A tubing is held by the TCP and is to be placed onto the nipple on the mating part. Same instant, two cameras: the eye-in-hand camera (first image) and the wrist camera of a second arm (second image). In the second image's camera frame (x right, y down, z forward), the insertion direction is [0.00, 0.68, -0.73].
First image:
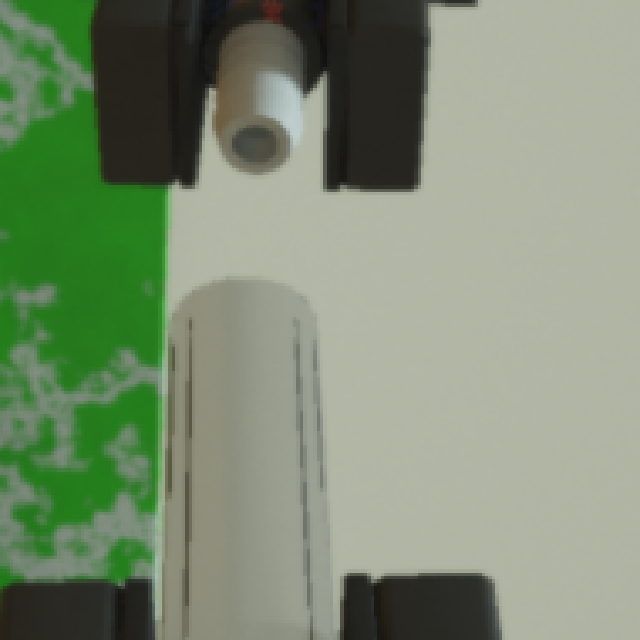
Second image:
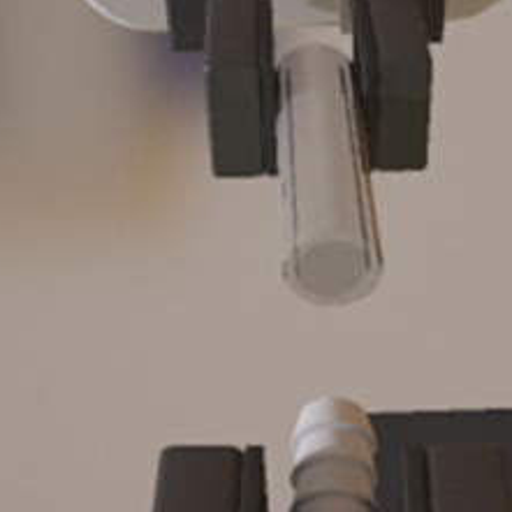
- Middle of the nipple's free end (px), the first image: (255, 144)
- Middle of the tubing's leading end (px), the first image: (243, 327)
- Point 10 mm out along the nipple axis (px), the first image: (251, 197)
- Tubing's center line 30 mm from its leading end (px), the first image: (247, 584)
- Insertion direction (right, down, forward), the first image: [0.04, -0.61, 0.79]
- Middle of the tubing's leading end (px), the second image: (333, 270)
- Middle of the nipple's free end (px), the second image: (333, 417)
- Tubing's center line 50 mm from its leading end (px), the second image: (316, 89)
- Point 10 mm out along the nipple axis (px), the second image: (333, 353)
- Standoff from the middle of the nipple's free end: 28 mm
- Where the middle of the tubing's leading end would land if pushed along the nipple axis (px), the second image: (333, 431)
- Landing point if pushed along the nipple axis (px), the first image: (256, 166)
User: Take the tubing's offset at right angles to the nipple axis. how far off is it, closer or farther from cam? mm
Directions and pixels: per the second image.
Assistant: farther, 3 mm
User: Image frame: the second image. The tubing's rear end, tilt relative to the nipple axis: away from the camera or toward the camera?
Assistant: Away
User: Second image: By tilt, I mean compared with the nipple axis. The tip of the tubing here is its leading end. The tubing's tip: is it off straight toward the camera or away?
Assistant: Toward, by 6.2°.
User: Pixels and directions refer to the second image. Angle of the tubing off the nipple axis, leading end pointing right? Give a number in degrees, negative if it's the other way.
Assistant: 3.5
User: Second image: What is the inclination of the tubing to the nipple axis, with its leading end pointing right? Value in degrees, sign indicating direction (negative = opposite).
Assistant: 3.5
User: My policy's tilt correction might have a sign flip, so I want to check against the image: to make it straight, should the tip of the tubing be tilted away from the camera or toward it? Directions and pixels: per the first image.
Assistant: The tip should be tilted away from the camera.
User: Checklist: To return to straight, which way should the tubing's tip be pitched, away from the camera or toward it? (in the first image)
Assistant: The tip should be pitched 5.9° away from the camera.
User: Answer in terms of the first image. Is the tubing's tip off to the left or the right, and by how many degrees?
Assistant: The left, 3.9°
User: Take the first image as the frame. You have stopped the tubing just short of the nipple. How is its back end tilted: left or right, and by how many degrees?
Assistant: Right, 3.9°
